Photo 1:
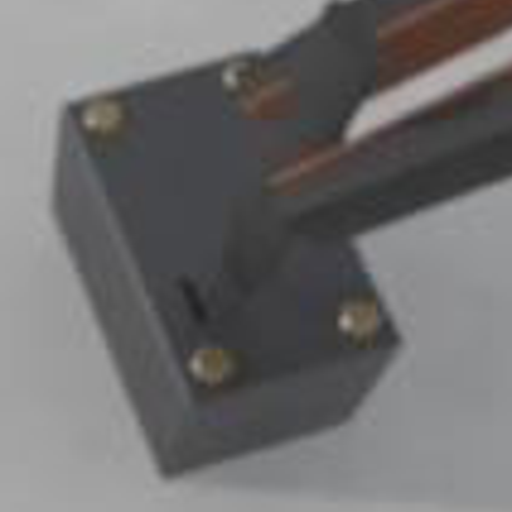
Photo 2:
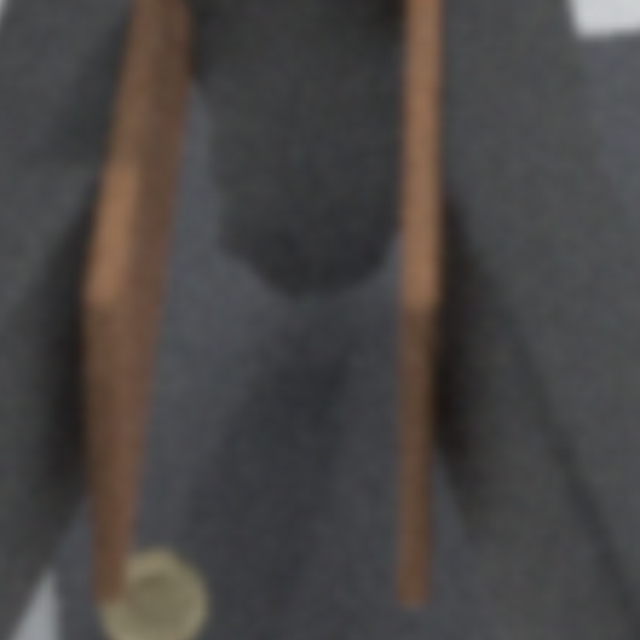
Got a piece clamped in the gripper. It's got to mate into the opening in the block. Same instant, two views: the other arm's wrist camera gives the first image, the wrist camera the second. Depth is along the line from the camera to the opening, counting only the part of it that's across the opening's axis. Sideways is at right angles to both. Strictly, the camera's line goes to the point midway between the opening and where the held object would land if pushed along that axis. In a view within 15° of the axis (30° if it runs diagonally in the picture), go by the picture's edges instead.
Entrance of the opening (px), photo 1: (195, 300)
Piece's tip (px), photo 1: (237, 282)
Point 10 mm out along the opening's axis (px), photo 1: (204, 272)
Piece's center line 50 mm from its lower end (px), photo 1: (313, 117)
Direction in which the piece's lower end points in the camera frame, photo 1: [0.01, 0.39, 0.92]
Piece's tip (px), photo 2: (329, 281)
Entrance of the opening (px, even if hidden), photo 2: (320, 184)
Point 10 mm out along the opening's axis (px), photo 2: (316, 119)
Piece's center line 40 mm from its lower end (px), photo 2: (300, 15)
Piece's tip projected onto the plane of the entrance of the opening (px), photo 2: (330, 295)
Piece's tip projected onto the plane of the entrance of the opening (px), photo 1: (234, 288)

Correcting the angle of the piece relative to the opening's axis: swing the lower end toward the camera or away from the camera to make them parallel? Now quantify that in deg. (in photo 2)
Toward, 1.4 deg

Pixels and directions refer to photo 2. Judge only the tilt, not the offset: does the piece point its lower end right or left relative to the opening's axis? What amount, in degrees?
Right, 1.2 deg

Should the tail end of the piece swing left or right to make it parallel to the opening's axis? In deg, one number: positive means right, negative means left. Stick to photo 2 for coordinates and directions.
1.2

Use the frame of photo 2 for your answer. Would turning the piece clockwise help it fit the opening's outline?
Yes.

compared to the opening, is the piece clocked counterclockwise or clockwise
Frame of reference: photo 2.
counterclockwise

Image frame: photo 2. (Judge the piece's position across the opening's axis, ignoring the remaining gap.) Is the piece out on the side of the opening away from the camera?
No

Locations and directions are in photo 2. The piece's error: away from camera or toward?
Toward the camera.

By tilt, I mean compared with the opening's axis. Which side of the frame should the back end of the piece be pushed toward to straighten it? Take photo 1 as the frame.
Left

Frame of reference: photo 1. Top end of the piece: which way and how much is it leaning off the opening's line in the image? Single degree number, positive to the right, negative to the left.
1.9°

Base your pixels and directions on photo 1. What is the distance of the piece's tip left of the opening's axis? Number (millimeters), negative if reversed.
-5.2

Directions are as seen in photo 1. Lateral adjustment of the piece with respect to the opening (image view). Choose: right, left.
Left
